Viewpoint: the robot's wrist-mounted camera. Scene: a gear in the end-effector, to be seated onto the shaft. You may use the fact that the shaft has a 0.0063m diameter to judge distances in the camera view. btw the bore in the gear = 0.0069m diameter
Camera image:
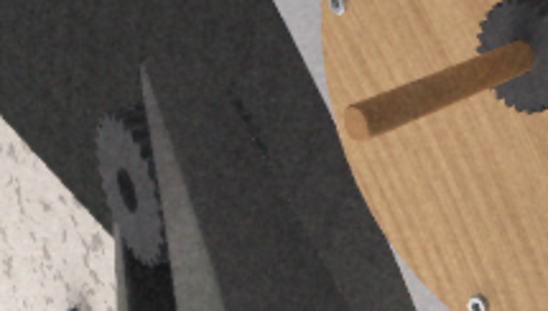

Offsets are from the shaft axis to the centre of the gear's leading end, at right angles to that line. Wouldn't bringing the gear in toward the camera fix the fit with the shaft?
Yes

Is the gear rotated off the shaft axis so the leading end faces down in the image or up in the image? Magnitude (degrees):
2 deg down

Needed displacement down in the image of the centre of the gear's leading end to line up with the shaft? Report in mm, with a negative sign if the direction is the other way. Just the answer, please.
2.0

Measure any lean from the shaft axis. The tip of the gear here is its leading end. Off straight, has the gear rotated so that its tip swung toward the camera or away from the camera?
Toward the camera
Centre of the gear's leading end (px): (231,156)
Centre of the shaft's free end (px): (355,124)
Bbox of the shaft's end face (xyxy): [343, 107, 367, 141]
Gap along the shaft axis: 22.9 mm
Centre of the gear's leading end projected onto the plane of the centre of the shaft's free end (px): (342,115)
